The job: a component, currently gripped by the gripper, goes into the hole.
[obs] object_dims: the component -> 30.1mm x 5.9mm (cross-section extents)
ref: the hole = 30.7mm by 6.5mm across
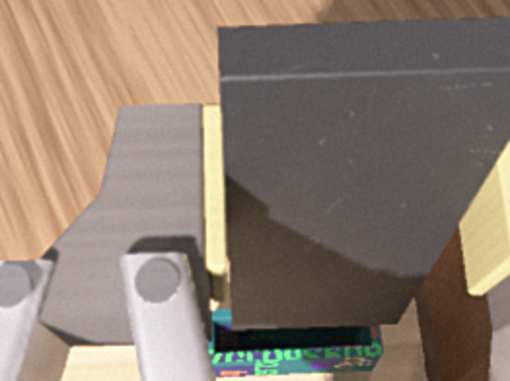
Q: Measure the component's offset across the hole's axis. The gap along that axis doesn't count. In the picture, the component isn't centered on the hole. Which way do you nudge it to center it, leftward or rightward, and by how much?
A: Leftward, 3 mm

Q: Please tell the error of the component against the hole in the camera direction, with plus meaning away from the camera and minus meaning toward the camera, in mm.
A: +2 mm

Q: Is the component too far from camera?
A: Yes

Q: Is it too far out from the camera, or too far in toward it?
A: Too far out from the camera, 2 mm.
